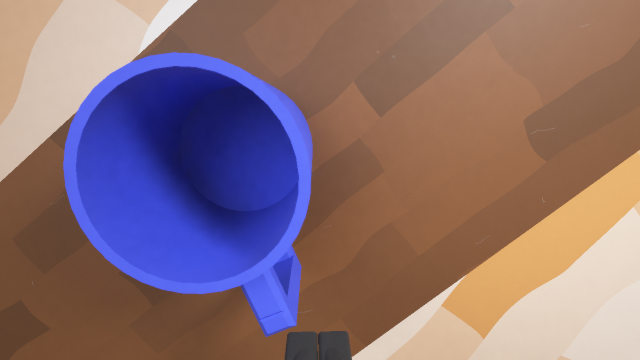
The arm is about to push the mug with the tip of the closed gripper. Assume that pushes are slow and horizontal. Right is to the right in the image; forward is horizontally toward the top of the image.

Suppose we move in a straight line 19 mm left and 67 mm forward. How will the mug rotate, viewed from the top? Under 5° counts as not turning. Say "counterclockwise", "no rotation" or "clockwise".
counterclockwise

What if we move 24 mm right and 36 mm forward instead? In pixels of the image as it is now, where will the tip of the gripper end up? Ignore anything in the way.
(392, 244)

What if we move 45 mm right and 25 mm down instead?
(426, 303)

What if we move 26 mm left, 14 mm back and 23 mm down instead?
(255, 337)

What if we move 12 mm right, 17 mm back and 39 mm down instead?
(344, 321)

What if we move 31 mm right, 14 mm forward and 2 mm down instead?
(406, 303)
